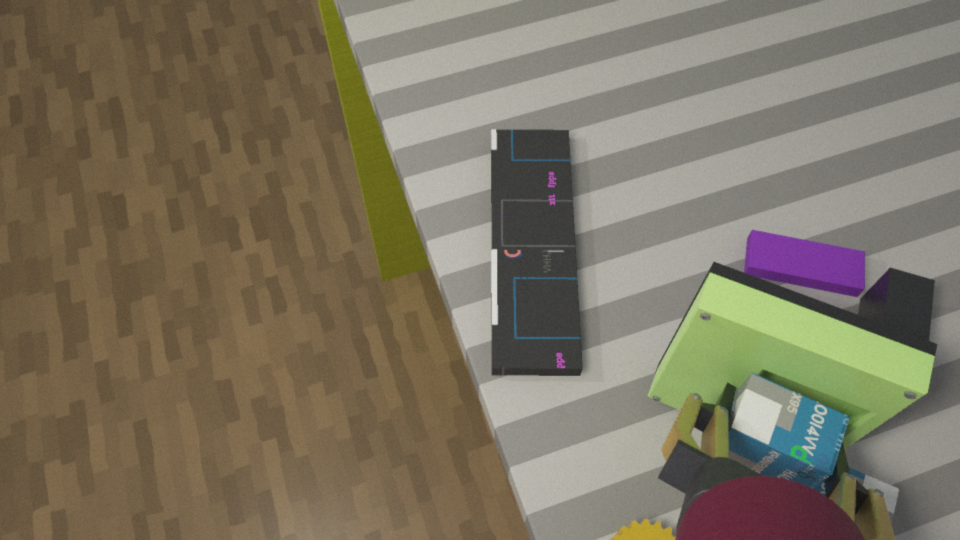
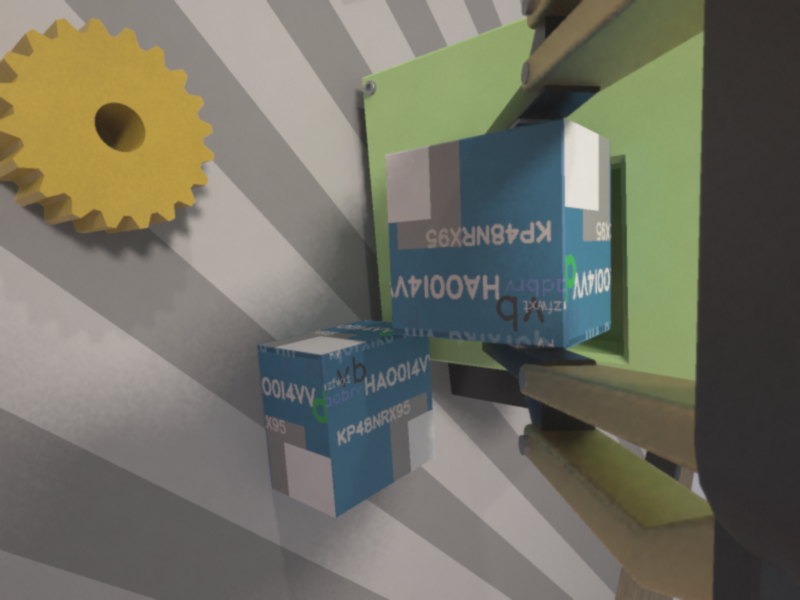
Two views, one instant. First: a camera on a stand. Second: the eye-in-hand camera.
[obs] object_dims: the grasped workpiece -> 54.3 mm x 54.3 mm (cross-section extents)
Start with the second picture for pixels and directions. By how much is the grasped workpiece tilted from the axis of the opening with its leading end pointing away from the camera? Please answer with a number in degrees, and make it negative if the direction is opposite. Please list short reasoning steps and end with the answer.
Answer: Leading end at (523, 240)
30 mm back along its center line: (476, 241)
If it were straight, that would be at (473, 247)
The difference has a component of 3.7 px nearer to the camera
At about 3.07 px/mm, that's 3.7 / 3.07 = 1.2 mm
Its rear end leans asin(1.2 / 30) = 2° that way, so its leading end points further from the camera
So: 2

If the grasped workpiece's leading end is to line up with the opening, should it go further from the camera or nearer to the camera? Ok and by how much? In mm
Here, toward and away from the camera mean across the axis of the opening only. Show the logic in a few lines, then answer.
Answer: The second picture: leading end at (523, 240), opening at (529, 264)
The first picture: leading end at (783, 410), opening at (798, 409)
Let g be the gap along the axis, d the offset away from the second picture's camera, and s the offset downward in the second picture
s ≈ -7.9 mm
In the second picture it looks 0.3 mm out along the axis: 0.45 g + 0.89 d + 0.05 s = 0.3
In the first picture it looks 3.4 mm out along the axis: 0.91 g + 0.41 d + 0.04 s = 3.4
Solving: g = 4.8 mm, d = -1.7 mm
So: further, 1.7 mm

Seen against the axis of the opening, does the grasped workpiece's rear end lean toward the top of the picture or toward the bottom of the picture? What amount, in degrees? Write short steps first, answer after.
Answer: Leading end at (523, 240)
30 mm back along its center line: (476, 241)
If it were straight, that would be at (473, 247)
The difference has a component of 5.9 px toward the top of the picture
At about 3.58 px/mm, that's 5.9 / 3.58 = 1.6 mm
Its rear end leans asin(1.6 / 30) = 3° that way, so its leading end points toward the bottom of the picture
So: up, 3°
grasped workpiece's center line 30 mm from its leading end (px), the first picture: (767, 456)
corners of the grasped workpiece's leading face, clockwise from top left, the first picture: (752, 371), (849, 416), (811, 446), (724, 406)
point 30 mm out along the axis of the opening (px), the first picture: (786, 456)
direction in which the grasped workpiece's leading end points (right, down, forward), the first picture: [0.46, -0.77, 0.45]
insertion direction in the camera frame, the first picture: [0.41, -0.81, 0.43]
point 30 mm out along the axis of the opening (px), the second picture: (482, 274)
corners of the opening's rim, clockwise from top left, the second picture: (452, 186), (618, 162), (621, 357), (462, 341)
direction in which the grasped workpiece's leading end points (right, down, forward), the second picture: [0.63, -0.10, 0.77]
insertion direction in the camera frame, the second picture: [0.65, -0.16, 0.74]
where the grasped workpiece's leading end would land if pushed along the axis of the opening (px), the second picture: (530, 240)
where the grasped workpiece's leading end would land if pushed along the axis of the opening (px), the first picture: (785, 403)

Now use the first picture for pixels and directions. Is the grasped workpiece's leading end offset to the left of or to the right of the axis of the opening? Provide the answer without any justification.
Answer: left

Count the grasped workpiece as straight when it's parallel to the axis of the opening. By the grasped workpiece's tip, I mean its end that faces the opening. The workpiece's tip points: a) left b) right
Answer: b

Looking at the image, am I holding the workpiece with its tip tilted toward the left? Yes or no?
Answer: No
